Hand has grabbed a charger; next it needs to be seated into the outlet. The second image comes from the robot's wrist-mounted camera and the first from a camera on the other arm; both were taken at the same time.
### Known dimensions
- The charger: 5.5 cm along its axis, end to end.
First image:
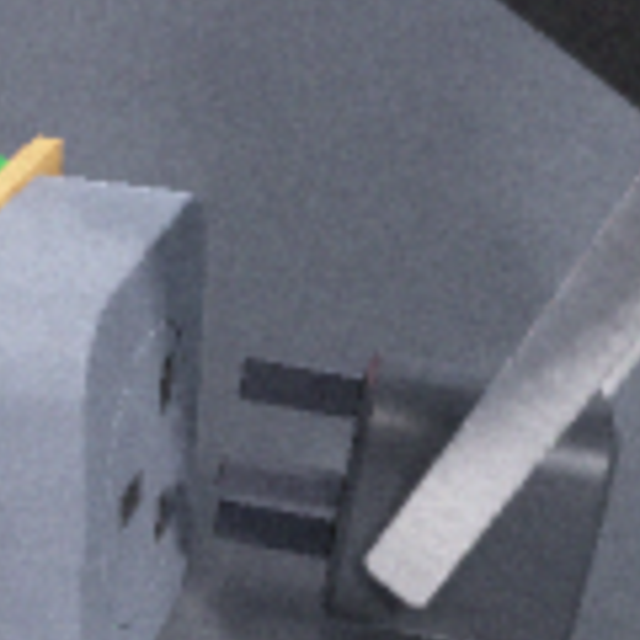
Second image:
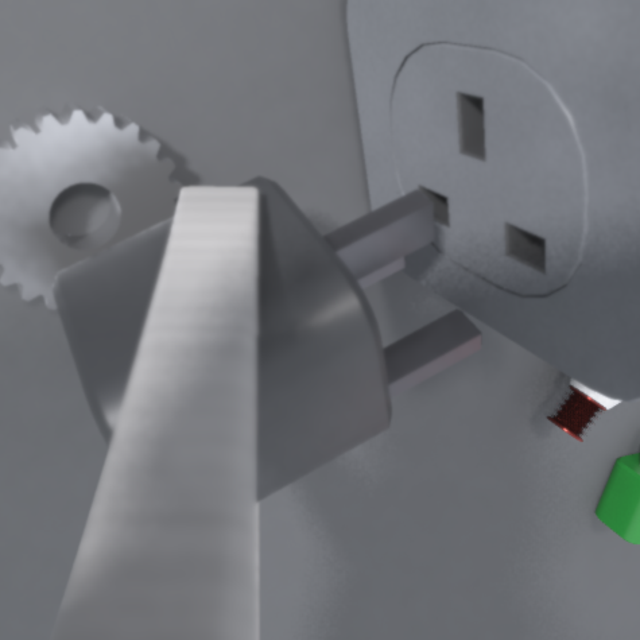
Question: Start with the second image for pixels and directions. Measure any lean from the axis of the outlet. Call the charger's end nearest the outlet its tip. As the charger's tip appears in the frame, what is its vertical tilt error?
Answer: Tip tilted up

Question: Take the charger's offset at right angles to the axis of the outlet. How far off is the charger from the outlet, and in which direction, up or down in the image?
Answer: 8 mm down

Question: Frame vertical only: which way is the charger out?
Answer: Toward the bottom

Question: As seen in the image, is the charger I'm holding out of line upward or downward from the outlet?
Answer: downward

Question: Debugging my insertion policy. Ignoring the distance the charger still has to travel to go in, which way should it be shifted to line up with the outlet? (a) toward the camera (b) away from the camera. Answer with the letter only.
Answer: a

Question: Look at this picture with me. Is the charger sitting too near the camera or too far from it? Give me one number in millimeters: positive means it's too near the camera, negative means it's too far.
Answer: -5 mm

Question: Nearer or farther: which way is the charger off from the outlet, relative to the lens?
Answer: Farther

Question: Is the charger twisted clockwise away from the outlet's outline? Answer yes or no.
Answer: Yes

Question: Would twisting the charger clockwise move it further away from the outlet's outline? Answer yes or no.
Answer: Yes

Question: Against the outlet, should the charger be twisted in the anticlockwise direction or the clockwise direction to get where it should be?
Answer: anticlockwise

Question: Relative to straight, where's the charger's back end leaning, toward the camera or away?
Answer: It's leaning away from the camera.
